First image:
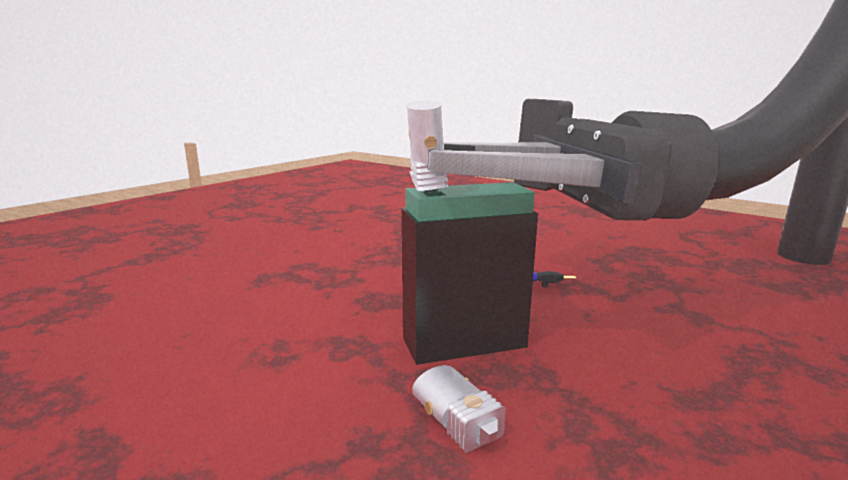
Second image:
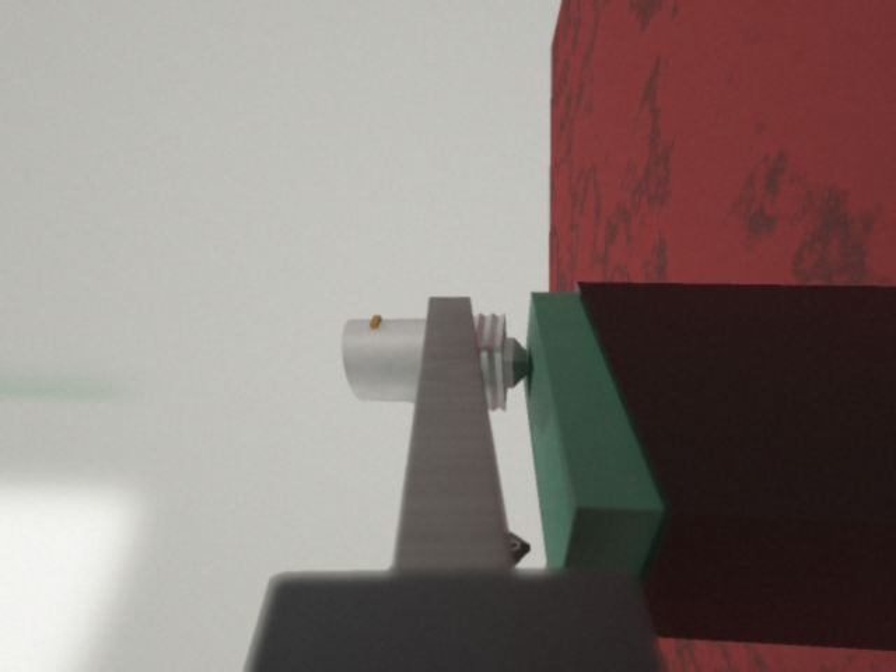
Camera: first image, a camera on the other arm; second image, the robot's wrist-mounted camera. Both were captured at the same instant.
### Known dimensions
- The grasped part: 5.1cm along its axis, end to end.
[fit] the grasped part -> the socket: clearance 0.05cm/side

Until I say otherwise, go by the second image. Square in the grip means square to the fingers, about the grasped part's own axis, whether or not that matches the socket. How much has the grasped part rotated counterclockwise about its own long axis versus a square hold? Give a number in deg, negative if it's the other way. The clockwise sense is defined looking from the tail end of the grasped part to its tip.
0

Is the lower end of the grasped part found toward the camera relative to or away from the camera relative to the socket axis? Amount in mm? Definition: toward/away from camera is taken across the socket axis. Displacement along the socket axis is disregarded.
Away, 0.8 mm

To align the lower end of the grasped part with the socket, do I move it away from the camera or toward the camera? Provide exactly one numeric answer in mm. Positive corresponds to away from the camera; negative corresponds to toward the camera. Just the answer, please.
-0.8

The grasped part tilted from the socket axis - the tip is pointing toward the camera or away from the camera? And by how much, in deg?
Toward, 8 degrees

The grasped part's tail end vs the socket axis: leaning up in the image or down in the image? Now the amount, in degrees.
Down, 1 degree
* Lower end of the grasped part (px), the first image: [430, 192]
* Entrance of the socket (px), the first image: [434, 193]
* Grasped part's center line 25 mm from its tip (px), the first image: [427, 151]
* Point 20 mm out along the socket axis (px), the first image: [434, 159]
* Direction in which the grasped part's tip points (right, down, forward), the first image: [0.08, 0.90, 0.43]
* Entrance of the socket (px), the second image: [529, 371]
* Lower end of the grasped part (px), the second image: [527, 362]
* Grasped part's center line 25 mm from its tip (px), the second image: [441, 362]
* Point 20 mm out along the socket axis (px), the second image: [458, 370]
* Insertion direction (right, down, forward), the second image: [1.00, 0.02, -0.06]
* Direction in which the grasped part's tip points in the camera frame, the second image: [0.98, 0.00, -0.20]
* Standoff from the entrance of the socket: 0.6 mm
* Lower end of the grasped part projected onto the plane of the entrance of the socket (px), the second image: [529, 363]
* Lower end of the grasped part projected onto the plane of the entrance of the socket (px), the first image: [430, 193]
